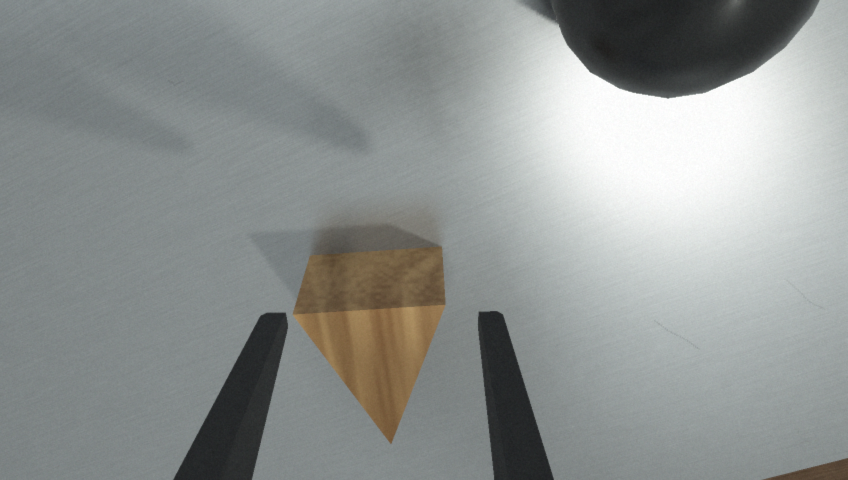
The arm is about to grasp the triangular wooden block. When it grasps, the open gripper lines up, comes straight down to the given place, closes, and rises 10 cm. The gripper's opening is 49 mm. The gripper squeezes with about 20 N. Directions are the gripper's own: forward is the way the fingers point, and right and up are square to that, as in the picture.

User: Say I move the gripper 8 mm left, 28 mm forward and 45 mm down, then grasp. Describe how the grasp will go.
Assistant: A finger catches its edge, and pushes it aside.
